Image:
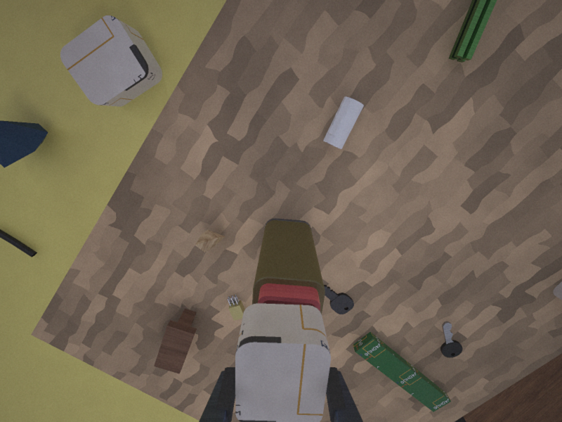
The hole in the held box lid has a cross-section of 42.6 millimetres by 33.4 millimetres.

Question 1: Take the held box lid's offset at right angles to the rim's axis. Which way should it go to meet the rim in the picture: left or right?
Right
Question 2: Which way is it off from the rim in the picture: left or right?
Left
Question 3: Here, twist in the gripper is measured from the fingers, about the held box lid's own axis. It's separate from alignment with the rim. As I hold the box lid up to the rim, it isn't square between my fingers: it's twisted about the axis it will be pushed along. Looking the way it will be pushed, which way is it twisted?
Clockwise
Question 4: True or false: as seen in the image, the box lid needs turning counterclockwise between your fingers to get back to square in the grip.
True
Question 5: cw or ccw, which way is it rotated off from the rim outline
ccw
